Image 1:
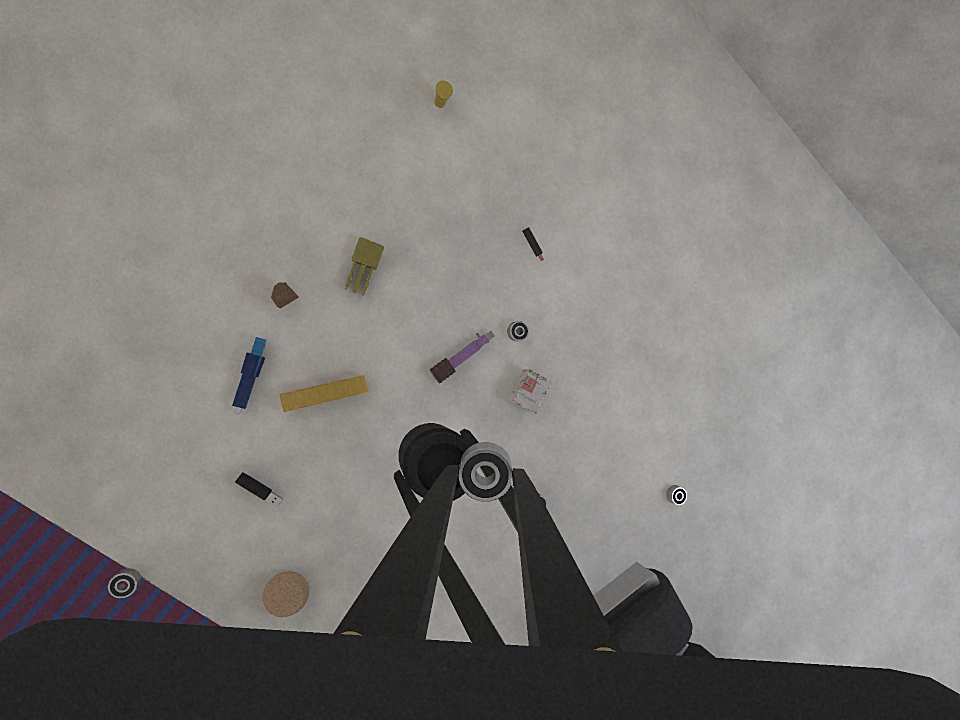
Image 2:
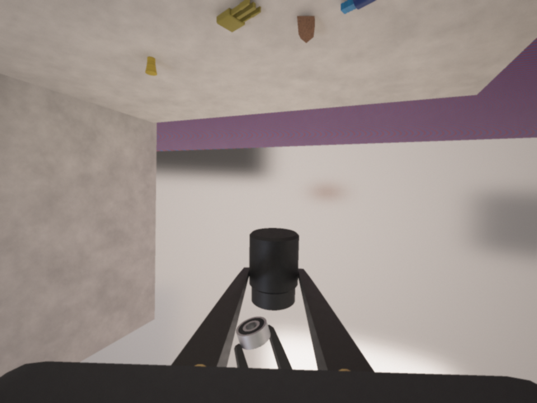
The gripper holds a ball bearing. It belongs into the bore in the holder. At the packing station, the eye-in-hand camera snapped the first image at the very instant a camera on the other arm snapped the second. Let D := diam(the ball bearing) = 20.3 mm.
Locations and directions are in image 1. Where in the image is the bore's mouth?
x=442, y=468
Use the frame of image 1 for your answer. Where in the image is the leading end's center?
x=485, y=467
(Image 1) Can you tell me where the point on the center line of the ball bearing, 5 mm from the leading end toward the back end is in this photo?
x=485, y=471
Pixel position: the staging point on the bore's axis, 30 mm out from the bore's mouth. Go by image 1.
x=455, y=482
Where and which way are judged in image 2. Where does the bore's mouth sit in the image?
x=273, y=299
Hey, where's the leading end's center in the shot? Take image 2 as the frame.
x=251, y=325
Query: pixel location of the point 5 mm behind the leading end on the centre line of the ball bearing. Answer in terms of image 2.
x=253, y=333
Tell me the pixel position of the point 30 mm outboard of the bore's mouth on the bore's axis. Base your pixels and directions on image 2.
x=272, y=342
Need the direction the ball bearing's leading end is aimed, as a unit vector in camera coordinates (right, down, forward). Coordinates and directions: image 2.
[-0.28, -0.95, -0.09]
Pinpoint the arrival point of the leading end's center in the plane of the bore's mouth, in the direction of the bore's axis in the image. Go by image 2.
x=251, y=303
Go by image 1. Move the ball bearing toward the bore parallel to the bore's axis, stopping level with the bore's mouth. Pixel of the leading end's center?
x=477, y=461
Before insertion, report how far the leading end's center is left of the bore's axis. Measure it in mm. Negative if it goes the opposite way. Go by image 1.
-14.4
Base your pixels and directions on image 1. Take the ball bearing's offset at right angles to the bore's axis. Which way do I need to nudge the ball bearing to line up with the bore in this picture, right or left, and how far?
Left, 14.4 mm
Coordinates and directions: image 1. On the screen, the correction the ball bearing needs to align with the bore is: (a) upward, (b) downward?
(b) downward
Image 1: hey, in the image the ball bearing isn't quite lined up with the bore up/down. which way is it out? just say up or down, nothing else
up
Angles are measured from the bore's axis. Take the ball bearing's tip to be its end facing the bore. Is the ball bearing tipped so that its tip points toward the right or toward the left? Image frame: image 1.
Its tip points toward the right.
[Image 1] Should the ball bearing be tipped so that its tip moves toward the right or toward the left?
Its tip should move toward the left.
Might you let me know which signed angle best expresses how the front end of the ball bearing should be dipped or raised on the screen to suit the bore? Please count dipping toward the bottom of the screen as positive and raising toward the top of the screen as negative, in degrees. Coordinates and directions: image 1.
+9°
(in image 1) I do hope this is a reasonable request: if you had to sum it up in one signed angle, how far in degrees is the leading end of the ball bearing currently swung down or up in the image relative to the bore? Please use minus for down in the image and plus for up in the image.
+9°
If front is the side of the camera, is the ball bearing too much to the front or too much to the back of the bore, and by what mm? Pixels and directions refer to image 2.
Too much to the front, 4.8 mm.
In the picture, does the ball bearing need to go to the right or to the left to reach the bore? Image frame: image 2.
It needs to go to the right.
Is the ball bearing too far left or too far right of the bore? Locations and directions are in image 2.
left
